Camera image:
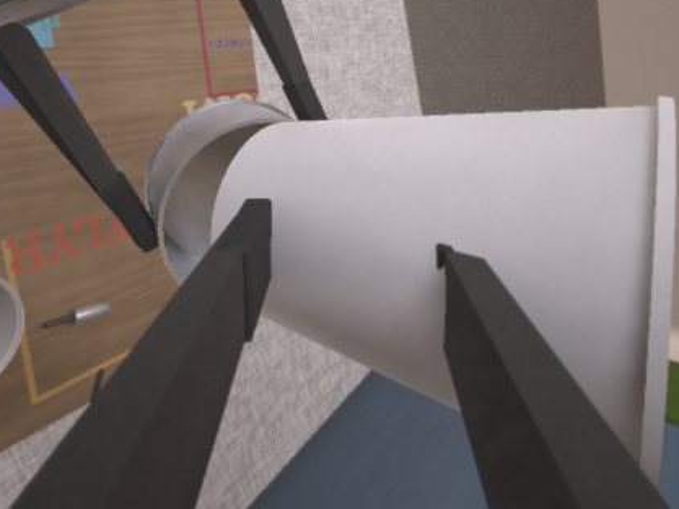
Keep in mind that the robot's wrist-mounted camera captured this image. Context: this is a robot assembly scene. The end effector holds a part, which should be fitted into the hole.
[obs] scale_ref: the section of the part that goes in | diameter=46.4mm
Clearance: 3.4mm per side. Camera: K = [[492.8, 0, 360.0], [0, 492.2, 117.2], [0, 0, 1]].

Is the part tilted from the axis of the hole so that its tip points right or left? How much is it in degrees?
34° left
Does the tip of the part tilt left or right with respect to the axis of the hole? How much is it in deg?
34° left
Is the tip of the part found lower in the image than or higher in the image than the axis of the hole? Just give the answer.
higher
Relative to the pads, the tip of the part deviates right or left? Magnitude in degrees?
58° left
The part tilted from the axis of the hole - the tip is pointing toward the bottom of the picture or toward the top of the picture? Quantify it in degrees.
1° down
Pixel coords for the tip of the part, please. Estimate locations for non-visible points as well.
(281, 214)
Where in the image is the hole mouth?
(265, 217)
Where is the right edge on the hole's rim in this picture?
(352, 203)
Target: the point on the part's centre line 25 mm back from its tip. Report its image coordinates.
(368, 231)
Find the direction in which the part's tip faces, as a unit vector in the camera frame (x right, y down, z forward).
[-0.86, -0.05, 0.50]
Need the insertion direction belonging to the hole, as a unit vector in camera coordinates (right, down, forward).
[-0.44, -0.14, 0.89]
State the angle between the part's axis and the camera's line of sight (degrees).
53
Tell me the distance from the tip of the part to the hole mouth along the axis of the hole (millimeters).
14
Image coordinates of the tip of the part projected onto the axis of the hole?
(281, 235)
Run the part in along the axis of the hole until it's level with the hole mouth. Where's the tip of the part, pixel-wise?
(265, 198)
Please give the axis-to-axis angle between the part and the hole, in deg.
34
